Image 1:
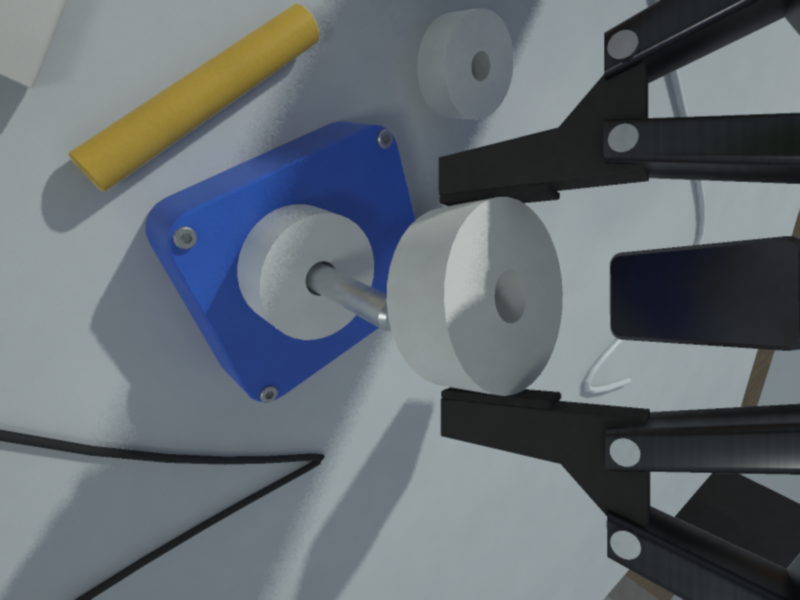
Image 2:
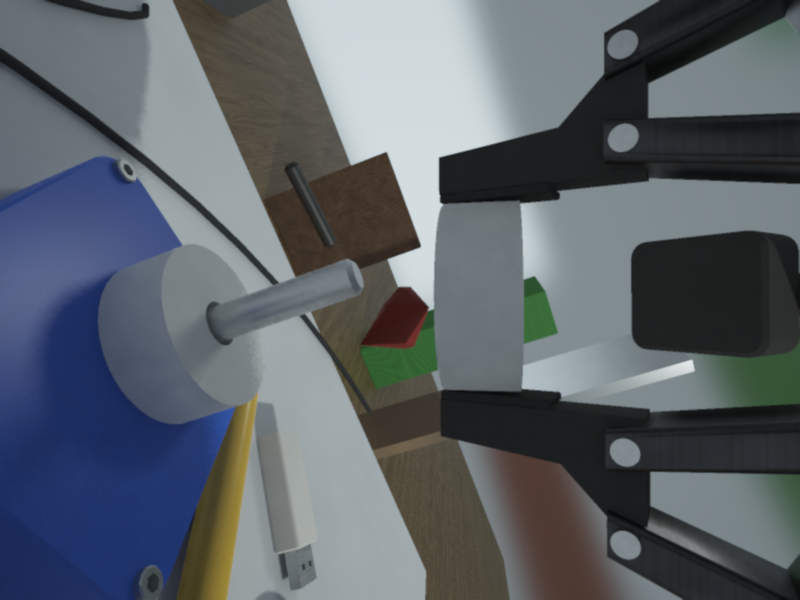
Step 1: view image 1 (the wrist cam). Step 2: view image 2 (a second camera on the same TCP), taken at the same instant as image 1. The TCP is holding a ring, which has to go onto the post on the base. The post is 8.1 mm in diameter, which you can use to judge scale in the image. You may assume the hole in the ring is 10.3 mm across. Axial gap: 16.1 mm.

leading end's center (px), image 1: [452, 296]
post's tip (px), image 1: [394, 317]
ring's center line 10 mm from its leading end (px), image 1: [490, 296]
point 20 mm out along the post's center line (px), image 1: [454, 348]
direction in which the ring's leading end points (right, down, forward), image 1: [-0.67, 0.00, 0.74]
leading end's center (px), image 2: [445, 296]
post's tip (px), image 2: [358, 275]
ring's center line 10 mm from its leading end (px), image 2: [494, 296]
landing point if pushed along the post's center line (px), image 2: [372, 320]
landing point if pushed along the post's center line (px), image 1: [404, 276]

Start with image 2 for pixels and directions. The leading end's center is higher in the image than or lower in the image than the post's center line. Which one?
lower

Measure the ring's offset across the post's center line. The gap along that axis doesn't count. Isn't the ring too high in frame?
No

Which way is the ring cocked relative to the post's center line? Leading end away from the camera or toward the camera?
away

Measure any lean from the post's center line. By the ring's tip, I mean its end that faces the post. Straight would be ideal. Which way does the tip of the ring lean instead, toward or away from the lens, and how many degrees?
Away from the lens, 2°
